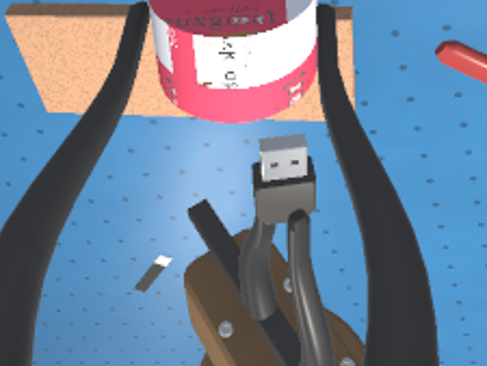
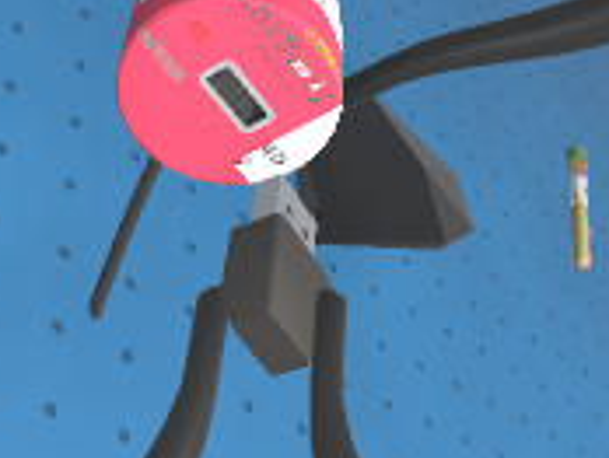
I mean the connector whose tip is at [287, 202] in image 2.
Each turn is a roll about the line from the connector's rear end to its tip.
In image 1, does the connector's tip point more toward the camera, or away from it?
Toward
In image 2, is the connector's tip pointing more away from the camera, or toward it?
Away
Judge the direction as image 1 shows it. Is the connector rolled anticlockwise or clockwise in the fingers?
Clockwise
